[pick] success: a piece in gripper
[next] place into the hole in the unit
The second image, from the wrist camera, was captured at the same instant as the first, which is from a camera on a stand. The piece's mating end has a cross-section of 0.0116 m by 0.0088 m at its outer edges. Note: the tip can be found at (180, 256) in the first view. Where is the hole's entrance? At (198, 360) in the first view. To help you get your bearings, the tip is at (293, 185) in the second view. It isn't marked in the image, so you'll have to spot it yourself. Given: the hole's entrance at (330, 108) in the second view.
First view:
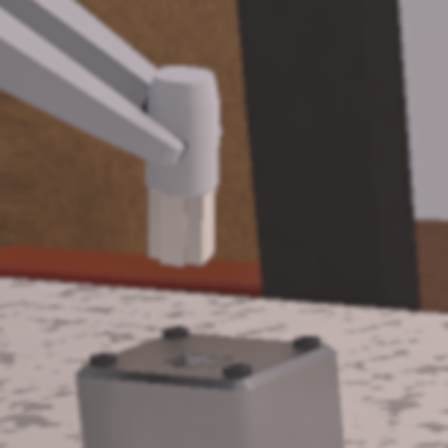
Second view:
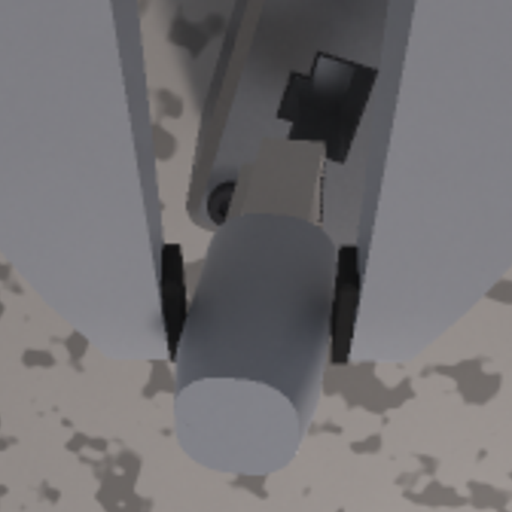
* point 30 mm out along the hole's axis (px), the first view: (184, 218)
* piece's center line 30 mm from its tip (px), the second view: (250, 365)
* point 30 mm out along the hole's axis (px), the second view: (338, 211)
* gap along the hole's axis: 23.0 mm
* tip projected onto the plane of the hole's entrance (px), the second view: (293, 109)
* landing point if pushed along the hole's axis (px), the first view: (191, 365)

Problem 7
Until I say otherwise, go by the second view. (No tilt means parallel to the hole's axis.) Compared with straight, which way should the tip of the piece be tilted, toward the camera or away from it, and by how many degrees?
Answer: Away from the camera, 9.1°

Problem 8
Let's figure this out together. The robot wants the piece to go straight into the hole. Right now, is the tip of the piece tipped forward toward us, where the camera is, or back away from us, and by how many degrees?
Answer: Forward toward us, 9.1 degrees.

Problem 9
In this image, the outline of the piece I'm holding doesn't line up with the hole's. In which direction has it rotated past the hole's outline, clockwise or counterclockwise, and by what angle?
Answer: Counterclockwise, 16.8°.

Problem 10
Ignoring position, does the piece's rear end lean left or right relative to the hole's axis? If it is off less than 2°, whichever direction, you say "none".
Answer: left

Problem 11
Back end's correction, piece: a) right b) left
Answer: a

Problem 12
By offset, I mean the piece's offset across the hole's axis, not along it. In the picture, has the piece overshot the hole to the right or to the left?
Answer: It has overshot to the left.

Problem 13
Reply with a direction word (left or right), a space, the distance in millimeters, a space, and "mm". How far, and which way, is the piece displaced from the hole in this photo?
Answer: left 4.6 mm
